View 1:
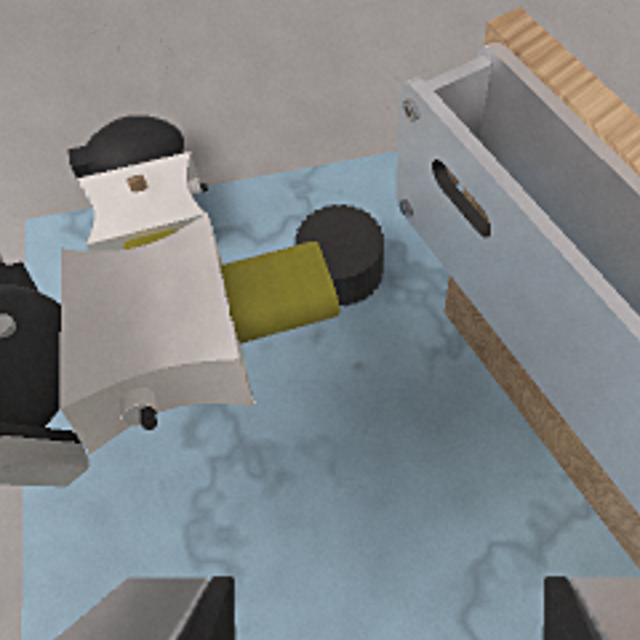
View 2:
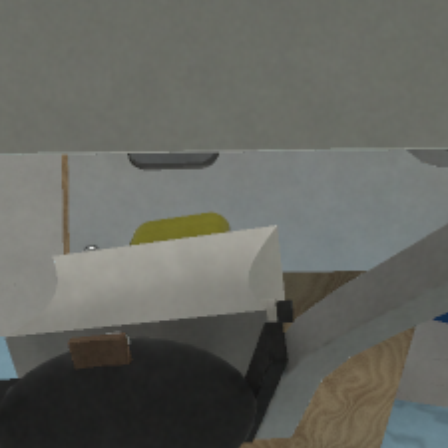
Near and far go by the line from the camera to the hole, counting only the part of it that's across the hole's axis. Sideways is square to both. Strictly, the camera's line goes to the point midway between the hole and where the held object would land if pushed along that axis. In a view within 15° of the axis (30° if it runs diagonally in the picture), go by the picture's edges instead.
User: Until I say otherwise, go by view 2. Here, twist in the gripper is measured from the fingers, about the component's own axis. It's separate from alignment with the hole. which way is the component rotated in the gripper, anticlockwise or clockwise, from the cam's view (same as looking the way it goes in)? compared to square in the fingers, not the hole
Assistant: anticlockwise
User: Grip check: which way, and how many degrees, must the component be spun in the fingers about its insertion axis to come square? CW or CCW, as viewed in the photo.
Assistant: CW 14°
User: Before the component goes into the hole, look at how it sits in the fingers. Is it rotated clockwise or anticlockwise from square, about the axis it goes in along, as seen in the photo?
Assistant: It's rotated anticlockwise from square.
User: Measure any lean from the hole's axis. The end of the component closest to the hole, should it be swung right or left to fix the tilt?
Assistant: It should be swung left.
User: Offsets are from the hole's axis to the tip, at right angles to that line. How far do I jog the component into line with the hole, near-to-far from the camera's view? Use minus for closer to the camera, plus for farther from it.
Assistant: -5 mm
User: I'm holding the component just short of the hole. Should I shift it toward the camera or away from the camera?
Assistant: I should shift it toward the camera.
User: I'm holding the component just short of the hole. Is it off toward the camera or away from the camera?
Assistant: It's off away from the camera.
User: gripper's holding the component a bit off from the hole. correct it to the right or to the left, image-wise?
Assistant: to the right
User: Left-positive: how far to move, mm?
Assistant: -3 mm
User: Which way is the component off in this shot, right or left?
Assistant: It's off to the left.
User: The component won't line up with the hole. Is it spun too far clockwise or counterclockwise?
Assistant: It's spun 14° too far counterclockwise.
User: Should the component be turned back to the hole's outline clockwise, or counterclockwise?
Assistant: clockwise
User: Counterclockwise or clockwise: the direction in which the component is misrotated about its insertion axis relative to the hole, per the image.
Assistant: counterclockwise
